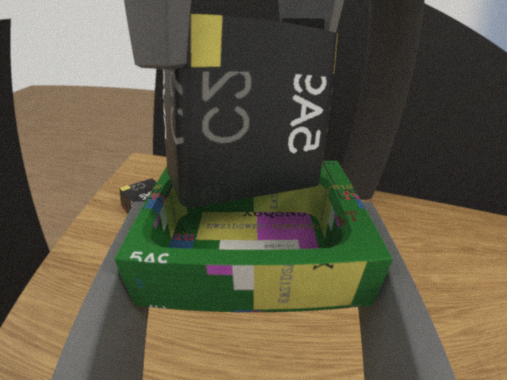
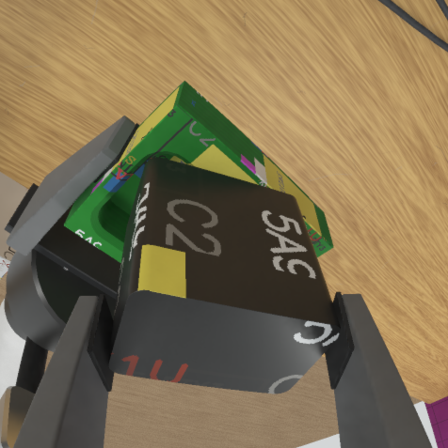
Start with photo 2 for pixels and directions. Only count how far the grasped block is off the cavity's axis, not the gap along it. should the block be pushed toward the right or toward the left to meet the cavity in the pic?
toward the left

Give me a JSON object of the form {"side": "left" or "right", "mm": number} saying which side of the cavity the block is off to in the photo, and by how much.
{"side": "right", "mm": 6.2}

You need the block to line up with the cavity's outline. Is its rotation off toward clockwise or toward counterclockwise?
It's off toward counterclockwise.

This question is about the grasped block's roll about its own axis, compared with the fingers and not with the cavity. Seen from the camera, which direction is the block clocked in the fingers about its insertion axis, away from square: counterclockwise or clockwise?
clockwise

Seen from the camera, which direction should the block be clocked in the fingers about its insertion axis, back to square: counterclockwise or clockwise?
counterclockwise

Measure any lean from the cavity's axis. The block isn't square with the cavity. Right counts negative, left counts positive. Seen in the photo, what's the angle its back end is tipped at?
-4.7°

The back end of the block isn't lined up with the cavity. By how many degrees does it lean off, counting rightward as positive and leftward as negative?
+4.7°

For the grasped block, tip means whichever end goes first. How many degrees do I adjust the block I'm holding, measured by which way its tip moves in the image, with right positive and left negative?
4.7°

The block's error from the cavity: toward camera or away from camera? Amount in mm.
Toward camera, 10.8 mm.

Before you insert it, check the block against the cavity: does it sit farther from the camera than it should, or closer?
Closer

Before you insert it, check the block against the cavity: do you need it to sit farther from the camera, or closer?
Farther
